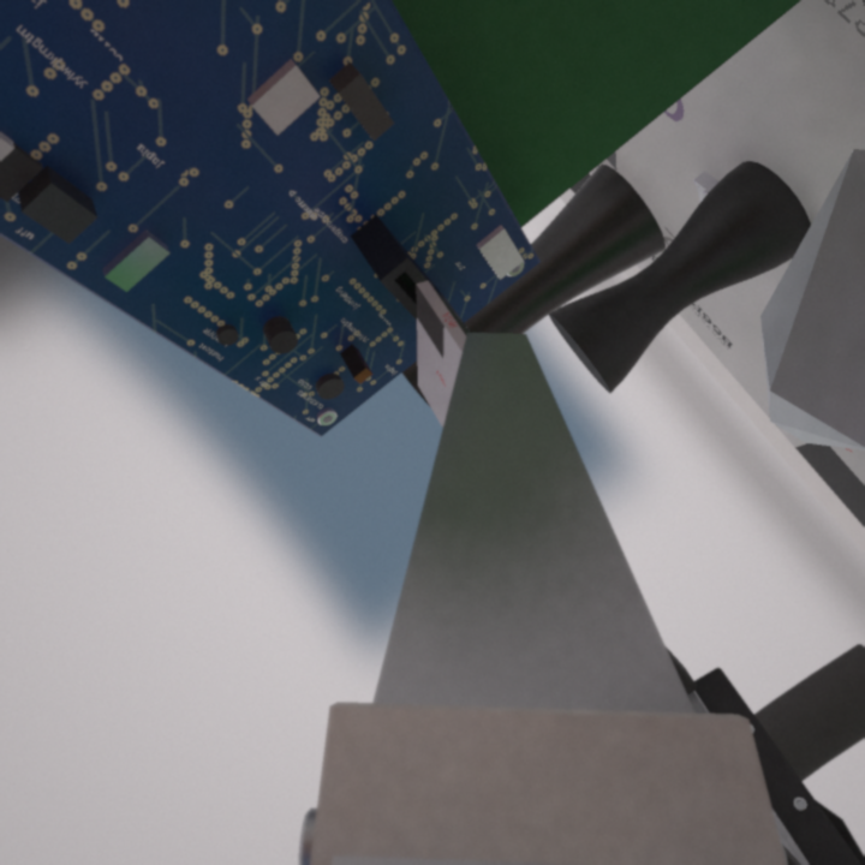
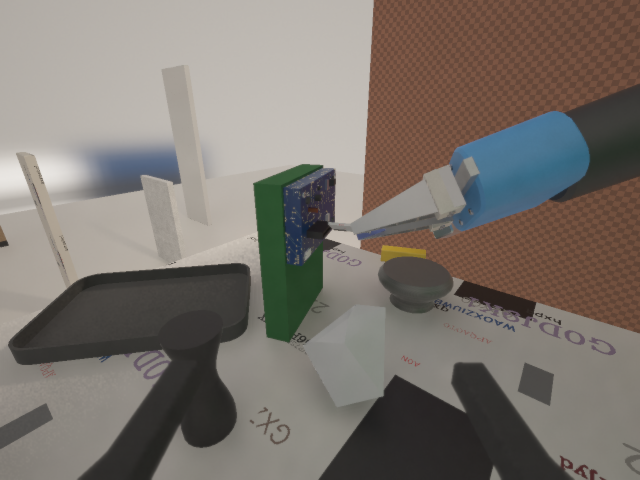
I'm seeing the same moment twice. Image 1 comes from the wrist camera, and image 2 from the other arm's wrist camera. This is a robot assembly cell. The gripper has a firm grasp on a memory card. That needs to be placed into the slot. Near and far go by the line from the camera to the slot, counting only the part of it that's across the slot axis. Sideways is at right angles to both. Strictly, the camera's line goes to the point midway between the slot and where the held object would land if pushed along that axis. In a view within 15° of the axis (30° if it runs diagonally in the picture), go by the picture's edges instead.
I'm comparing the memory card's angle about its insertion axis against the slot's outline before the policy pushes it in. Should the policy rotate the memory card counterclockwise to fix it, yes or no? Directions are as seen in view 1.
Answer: Yes.

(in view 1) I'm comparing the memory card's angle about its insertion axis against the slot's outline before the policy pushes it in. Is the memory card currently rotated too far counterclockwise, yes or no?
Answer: No.

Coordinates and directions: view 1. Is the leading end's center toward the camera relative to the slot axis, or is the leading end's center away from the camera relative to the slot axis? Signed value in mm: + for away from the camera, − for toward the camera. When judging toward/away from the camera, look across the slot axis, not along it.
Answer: 0

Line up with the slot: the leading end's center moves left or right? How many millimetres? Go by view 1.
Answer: right, 4 mm

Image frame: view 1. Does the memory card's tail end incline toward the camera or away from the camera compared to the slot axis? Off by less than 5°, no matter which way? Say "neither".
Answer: neither

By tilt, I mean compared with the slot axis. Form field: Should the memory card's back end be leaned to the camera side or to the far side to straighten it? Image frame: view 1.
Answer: The back end should be leaned 2.4° to the far side.
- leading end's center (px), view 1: (422, 336)
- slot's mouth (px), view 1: (432, 312)
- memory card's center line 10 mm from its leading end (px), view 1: (444, 371)
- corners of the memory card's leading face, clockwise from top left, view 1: (415, 283), (427, 280), (427, 381), (417, 384)
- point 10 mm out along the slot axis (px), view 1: (457, 347)
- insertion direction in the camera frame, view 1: [-0.43, -0.70, 0.57]
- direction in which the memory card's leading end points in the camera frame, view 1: [-0.39, -0.70, 0.60]
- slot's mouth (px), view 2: (327, 230)
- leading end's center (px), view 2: (331, 226)
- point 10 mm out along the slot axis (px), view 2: (339, 231)
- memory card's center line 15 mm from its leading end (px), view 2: (349, 227)
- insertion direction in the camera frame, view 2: [-0.95, -0.12, 0.29]
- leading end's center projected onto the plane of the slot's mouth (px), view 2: (327, 226)
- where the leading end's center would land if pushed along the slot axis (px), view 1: (415, 325)

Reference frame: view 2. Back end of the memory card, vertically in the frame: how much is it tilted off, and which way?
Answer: 1.9°, up

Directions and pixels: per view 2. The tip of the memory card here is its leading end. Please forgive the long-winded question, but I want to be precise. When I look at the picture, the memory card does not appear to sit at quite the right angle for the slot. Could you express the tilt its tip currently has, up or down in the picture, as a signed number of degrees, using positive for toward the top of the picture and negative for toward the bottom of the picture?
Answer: -1.9°
